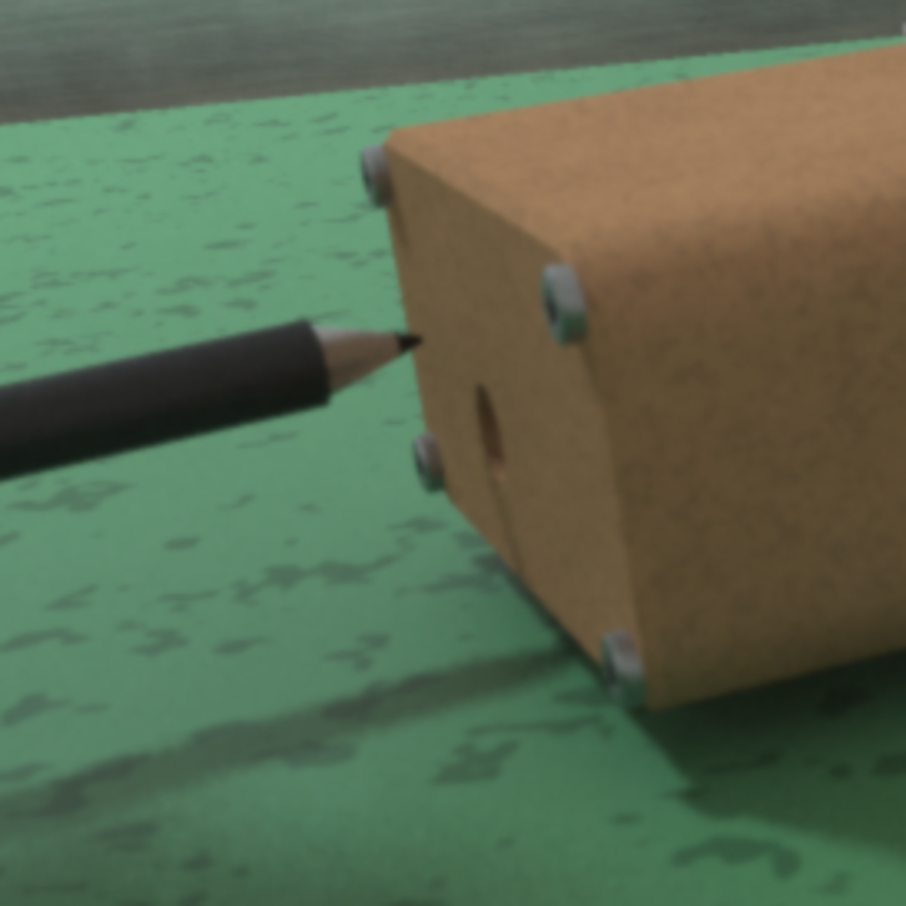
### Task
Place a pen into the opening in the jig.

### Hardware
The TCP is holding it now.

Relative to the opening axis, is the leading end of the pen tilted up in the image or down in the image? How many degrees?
2 degrees up
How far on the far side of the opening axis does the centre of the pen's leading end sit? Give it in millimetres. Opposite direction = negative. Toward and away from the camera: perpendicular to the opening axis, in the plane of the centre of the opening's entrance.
+10
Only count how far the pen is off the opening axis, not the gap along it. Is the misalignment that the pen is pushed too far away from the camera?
Yes
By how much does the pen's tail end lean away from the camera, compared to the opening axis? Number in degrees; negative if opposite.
-7
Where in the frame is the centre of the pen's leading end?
(421, 339)
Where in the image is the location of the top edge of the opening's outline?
(479, 383)
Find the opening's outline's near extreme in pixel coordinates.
(499, 431)
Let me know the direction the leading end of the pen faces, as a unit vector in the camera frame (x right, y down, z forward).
[0.85, -0.25, 0.46]
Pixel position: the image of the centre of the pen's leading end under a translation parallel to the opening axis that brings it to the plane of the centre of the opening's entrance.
(449, 333)
